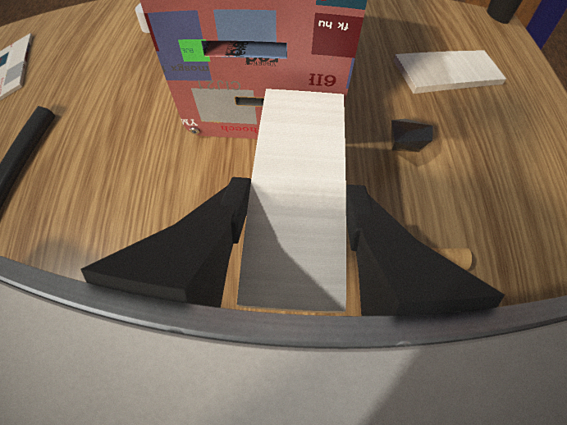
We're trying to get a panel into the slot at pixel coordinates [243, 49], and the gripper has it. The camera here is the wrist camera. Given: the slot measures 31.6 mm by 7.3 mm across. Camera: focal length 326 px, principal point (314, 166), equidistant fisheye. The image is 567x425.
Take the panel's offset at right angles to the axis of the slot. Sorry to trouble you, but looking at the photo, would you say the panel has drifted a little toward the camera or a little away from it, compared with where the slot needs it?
away
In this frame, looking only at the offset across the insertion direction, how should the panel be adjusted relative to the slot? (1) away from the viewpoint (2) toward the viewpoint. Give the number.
2
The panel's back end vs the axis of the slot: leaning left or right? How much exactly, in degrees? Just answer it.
0°
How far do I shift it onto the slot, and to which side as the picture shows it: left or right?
25.7 mm to the left
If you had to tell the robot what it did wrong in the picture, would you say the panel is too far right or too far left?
I'd say it's too far right.
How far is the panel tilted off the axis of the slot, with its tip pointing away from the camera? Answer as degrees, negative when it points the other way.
0
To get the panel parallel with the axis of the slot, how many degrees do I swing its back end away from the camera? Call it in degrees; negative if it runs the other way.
0
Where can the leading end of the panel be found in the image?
(304, 96)
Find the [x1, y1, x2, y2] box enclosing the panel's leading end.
[266, 88, 343, 103]
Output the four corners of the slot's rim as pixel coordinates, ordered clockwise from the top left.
(201, 41), (286, 43), (286, 58), (204, 55)
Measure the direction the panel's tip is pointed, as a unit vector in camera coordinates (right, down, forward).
[0.03, -0.86, 0.51]
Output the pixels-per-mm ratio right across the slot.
2.7
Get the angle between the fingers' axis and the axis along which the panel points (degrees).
34°
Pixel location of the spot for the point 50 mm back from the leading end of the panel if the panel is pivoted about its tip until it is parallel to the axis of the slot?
(296, 215)
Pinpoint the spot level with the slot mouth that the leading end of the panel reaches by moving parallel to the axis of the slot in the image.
(305, 86)
